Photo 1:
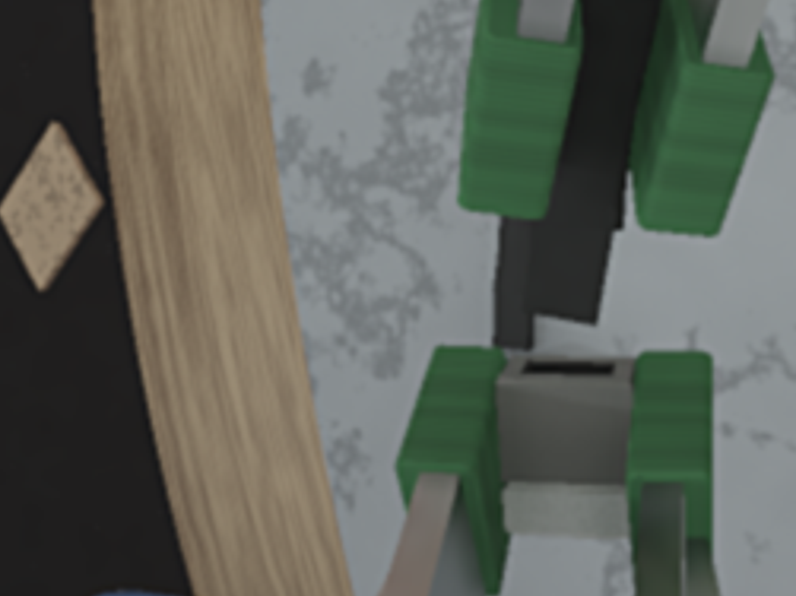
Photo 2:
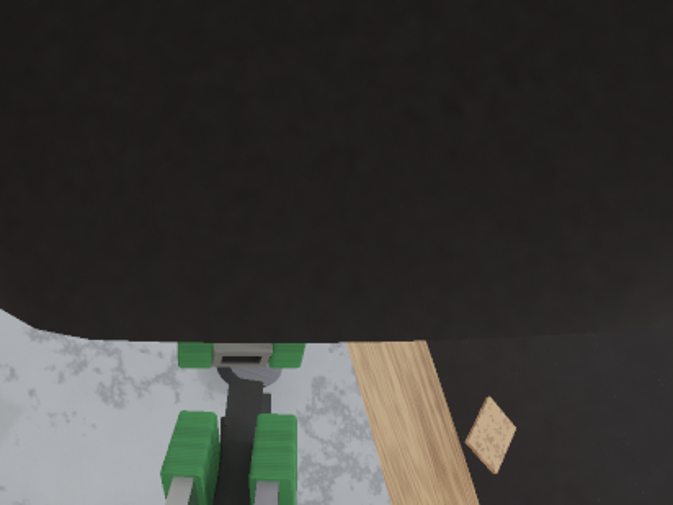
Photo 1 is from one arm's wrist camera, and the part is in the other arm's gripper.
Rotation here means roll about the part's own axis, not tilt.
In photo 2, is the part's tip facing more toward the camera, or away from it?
Away

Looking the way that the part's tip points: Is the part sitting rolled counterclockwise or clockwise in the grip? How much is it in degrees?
11.8° clockwise
